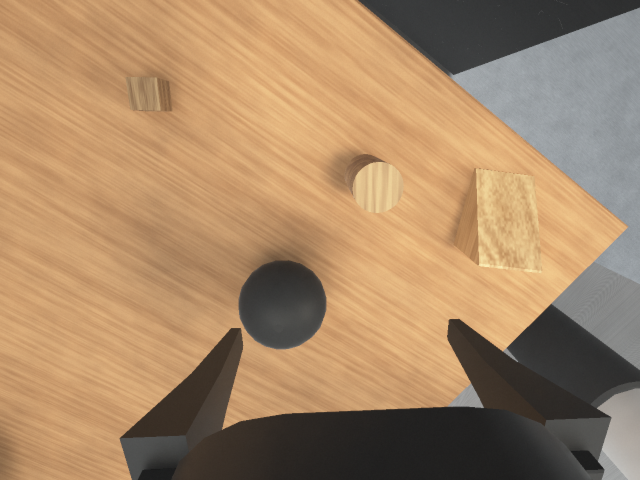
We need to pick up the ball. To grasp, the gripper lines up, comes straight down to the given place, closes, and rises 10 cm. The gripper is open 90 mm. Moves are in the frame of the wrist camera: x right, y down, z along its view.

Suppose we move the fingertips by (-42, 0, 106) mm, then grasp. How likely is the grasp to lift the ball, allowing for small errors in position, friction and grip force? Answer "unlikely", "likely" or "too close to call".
too close to call

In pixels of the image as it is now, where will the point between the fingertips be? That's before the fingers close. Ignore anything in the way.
(279, 294)

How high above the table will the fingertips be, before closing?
50 mm
